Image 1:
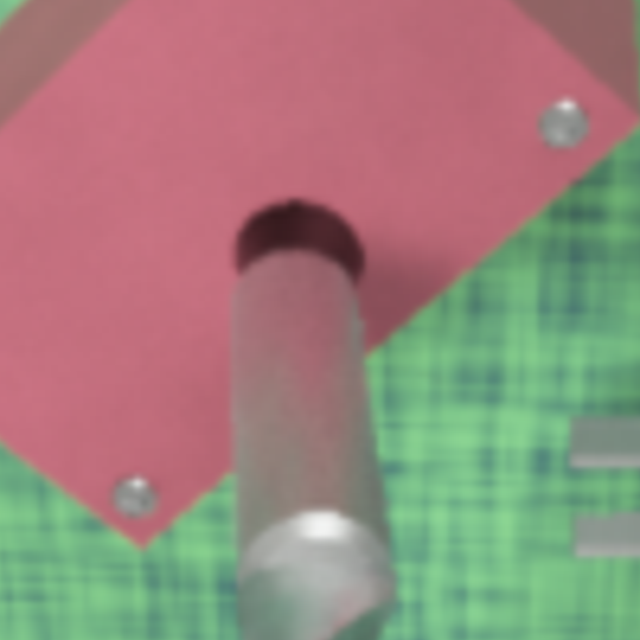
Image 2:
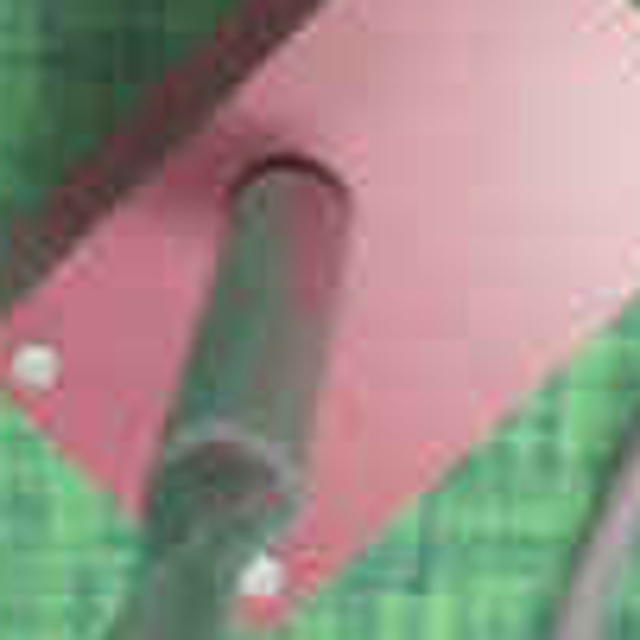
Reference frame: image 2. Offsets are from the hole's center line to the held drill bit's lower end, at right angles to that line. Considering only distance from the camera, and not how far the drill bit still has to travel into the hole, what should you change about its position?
Move it farther from the camera
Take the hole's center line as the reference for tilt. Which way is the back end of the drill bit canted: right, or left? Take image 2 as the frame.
It's canted left.
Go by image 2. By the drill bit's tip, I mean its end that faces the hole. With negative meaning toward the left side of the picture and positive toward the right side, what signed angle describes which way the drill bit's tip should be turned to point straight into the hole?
-8°
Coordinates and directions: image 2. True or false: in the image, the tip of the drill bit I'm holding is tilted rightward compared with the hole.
True
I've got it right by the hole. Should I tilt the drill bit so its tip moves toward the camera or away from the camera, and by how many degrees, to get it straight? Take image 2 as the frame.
Tip away from the camera, 7°
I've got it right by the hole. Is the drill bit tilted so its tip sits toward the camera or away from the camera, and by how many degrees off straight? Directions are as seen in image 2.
Tip toward the camera, 7°
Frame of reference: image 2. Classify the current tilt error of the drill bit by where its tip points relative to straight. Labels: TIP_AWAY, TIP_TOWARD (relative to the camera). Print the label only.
TIP_TOWARD
